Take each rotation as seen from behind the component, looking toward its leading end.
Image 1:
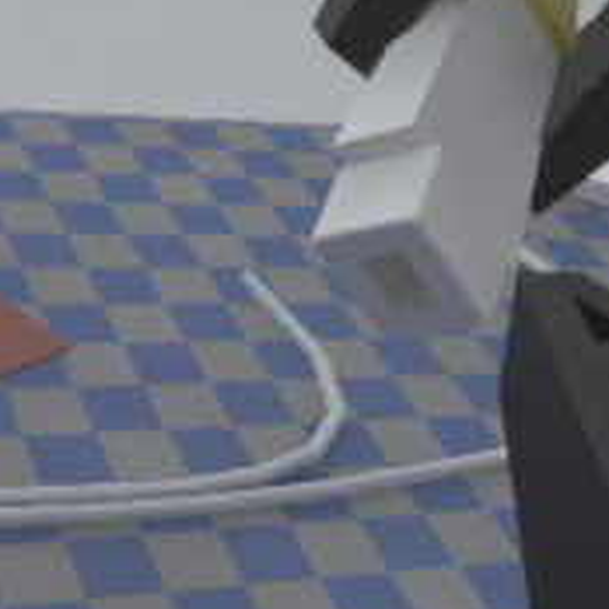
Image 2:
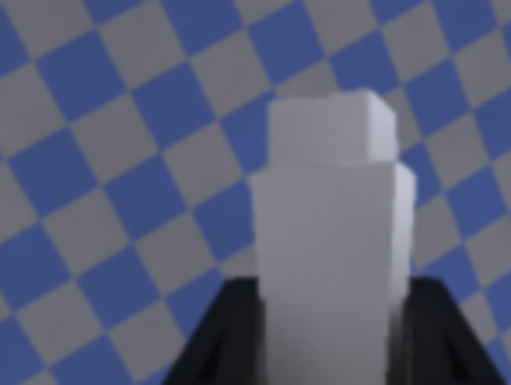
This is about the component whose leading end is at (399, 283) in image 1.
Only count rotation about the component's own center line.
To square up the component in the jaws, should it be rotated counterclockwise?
no

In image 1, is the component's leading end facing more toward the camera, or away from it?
toward
